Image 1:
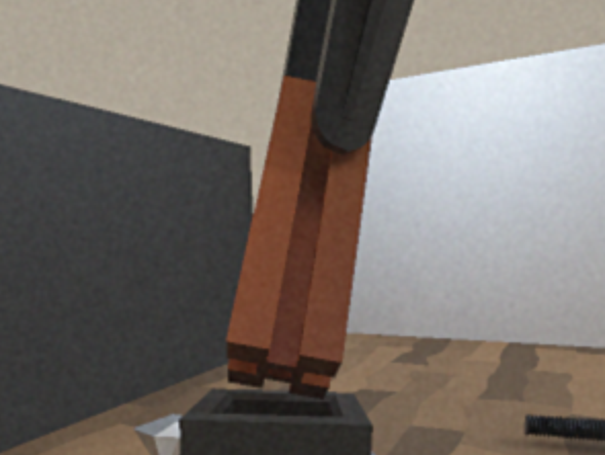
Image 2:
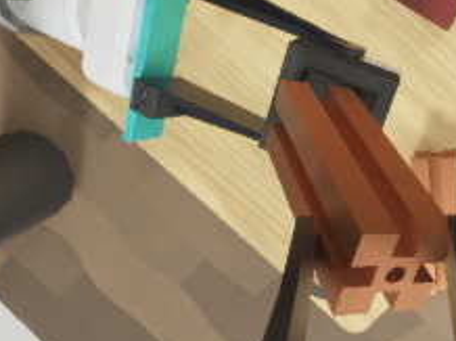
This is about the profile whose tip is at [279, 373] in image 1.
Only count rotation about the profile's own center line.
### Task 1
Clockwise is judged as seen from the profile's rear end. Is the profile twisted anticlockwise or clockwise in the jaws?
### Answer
clockwise

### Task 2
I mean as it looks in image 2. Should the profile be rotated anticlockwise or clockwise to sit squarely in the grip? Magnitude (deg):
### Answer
anticlockwise, 18.8°

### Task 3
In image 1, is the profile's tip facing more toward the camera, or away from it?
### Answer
toward

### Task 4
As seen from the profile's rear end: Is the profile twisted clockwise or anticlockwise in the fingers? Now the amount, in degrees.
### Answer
clockwise, 18.8°
